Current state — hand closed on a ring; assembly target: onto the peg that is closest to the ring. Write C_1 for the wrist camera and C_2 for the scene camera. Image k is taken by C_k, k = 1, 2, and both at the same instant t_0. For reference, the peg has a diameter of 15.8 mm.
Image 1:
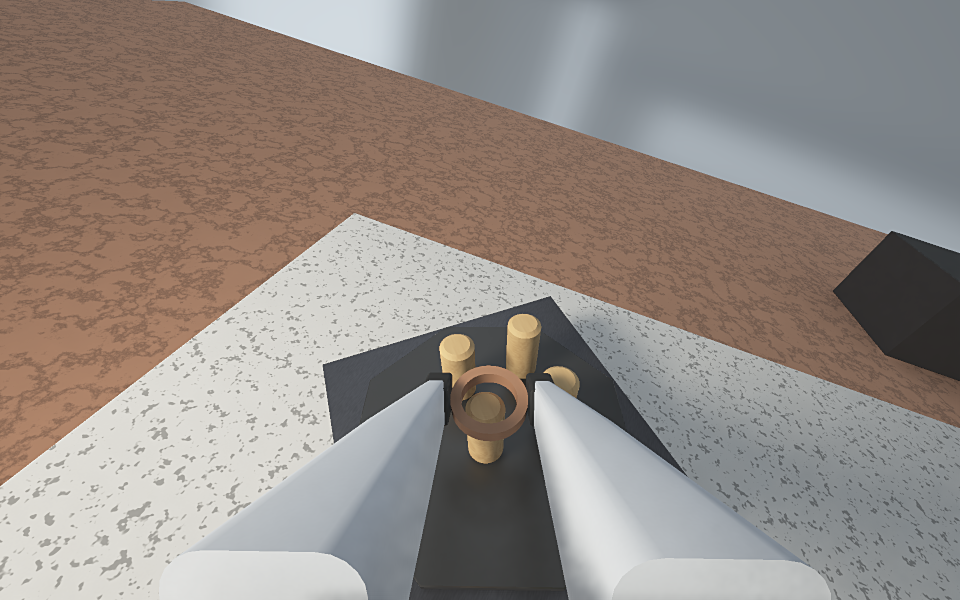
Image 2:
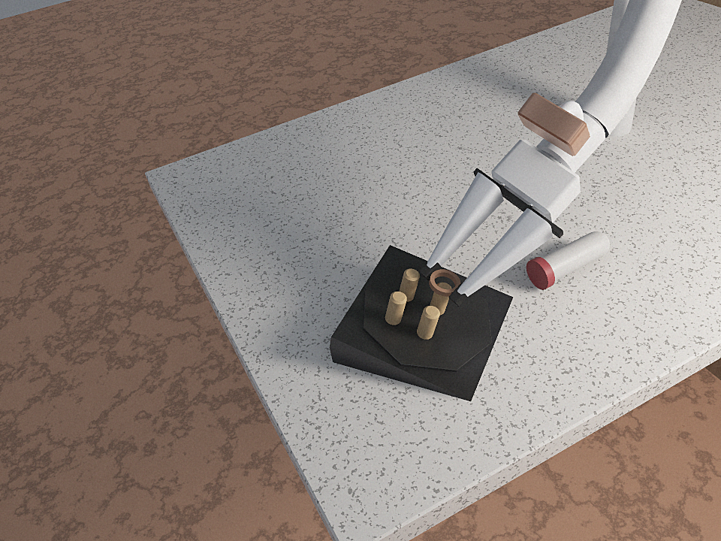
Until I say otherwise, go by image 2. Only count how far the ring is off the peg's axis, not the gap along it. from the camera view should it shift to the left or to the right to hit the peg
to the right

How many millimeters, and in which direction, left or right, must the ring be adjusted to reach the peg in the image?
1.0 mm, right

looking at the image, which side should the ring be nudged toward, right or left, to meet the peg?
right

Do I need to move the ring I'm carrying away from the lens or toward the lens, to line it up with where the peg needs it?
I need to move it toward the lens.

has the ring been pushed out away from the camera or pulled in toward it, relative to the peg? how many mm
pushed out away from the camera, 1.3 mm

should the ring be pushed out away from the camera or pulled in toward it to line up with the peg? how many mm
pulled in toward the camera, 1.3 mm
